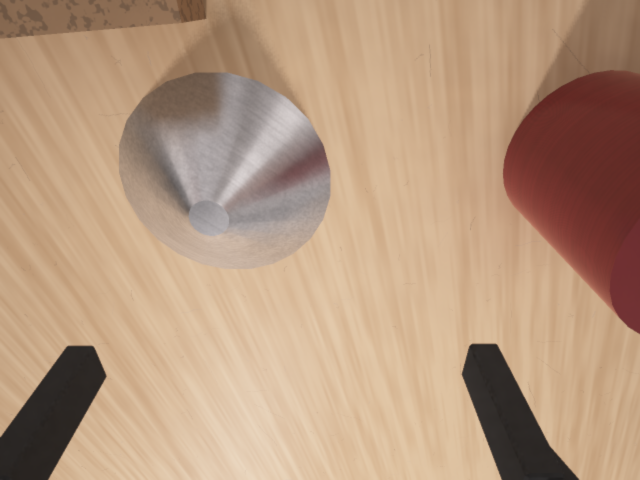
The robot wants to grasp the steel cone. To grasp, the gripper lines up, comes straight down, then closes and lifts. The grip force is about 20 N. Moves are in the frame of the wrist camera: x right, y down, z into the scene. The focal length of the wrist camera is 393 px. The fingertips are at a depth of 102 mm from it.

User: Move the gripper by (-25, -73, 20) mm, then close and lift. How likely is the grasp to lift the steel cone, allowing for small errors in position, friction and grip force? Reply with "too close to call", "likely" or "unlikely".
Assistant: unlikely
